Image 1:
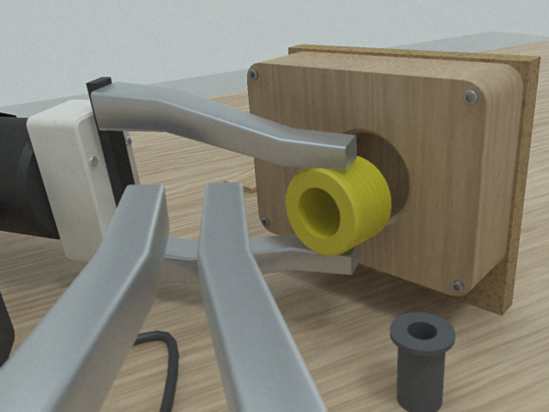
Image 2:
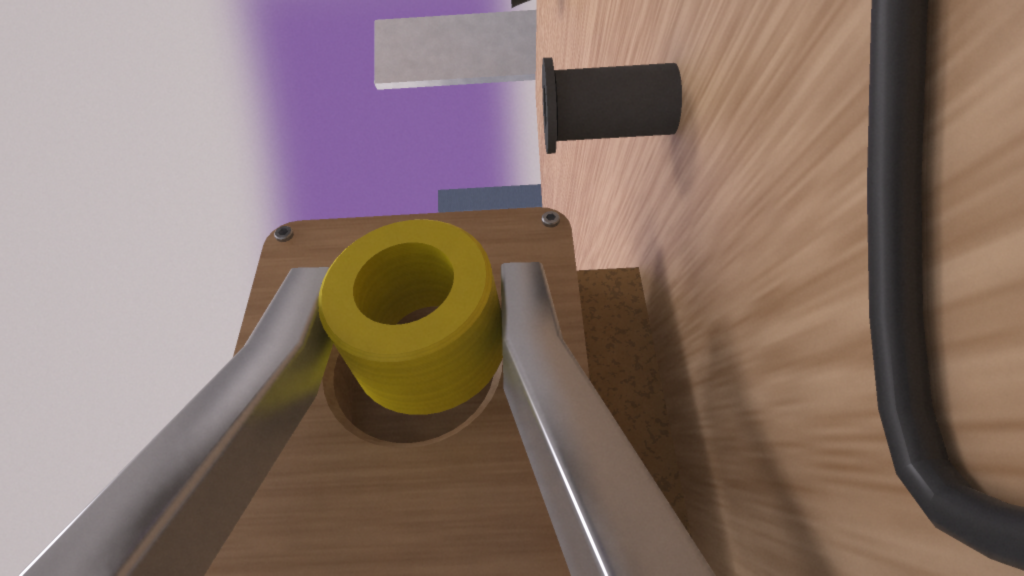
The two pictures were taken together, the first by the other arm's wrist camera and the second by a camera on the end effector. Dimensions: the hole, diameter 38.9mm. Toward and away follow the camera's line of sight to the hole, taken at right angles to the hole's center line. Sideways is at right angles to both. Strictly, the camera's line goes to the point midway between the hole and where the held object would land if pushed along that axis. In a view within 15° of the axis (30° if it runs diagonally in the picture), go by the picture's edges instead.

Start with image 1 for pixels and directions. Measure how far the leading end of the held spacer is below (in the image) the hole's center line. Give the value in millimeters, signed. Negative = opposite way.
4
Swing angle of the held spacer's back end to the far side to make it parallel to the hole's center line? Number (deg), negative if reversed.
3
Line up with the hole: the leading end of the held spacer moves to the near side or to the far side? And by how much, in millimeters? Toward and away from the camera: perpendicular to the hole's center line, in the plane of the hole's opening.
3 mm to the near side
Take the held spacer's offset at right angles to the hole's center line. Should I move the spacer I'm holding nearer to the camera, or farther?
I should move it nearer.
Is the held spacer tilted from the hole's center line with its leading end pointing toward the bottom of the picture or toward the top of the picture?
down
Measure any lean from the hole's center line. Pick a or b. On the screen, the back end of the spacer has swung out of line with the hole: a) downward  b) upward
b
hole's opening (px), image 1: (365, 179)
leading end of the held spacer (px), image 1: (353, 197)
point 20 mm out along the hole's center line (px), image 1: (336, 194)
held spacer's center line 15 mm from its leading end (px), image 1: (331, 207)
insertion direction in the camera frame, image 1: [0.68, -0.34, 0.65]
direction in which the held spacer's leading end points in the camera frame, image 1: [0.68, -0.27, 0.68]
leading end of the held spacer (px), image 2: (429, 343)
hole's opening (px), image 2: (412, 362)
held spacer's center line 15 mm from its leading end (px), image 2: (413, 305)
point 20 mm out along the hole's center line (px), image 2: (396, 315)
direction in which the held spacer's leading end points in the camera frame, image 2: [0.12, 0.60, 0.79]
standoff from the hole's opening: 8 mm
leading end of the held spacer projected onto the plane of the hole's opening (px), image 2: (434, 361)
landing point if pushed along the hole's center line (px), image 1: (365, 190)
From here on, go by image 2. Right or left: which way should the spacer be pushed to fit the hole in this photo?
It should be pushed to the left.
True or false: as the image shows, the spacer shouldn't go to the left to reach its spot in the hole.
False
